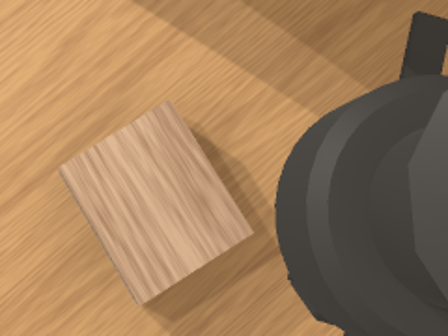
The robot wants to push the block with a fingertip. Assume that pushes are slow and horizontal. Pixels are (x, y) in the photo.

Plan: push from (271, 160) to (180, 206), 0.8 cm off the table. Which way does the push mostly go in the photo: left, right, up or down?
left

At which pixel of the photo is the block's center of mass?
(151, 201)

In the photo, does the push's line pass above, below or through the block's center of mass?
Below it

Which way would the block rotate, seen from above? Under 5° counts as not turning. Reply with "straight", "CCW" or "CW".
CW
